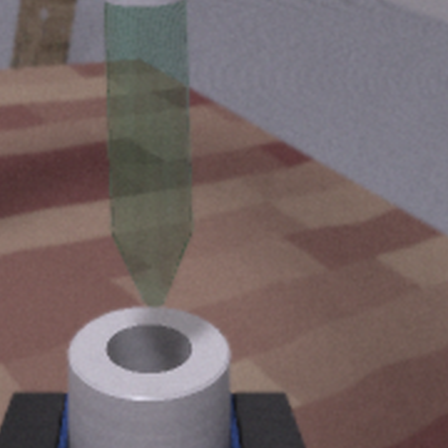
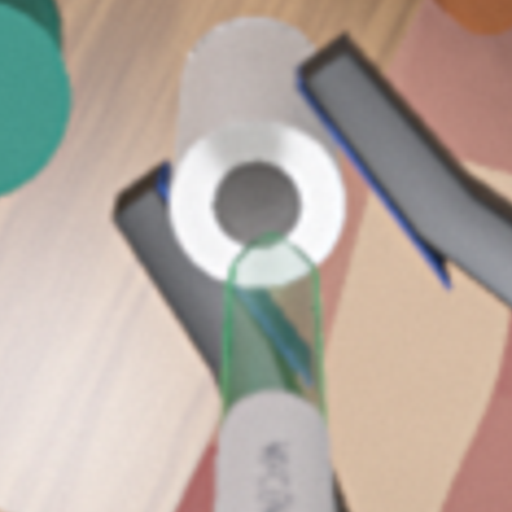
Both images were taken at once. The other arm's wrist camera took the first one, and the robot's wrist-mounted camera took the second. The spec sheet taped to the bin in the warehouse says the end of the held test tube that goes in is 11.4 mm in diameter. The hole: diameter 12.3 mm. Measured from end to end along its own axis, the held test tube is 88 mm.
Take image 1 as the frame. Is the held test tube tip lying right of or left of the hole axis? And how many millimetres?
right, 0.7 mm
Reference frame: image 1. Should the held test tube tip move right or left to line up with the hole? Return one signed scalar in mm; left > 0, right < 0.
0.7
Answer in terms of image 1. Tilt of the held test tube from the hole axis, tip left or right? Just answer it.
right
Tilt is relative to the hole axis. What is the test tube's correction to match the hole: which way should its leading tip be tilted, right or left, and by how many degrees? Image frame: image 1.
Left, 2 degrees
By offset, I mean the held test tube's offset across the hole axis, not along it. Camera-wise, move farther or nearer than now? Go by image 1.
Farther
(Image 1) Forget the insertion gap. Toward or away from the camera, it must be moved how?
Away from the camera
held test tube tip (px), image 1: (154, 301)
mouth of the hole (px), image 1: (149, 347)
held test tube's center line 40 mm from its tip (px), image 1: (145, 20)
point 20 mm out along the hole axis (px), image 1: (149, 210)
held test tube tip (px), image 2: (272, 242)
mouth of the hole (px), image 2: (257, 205)
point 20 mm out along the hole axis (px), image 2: (259, 277)
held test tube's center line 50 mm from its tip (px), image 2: (274, 483)
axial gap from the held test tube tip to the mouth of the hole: 7.9 mm
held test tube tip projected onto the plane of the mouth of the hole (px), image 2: (271, 215)
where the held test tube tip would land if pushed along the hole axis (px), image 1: (154, 356)
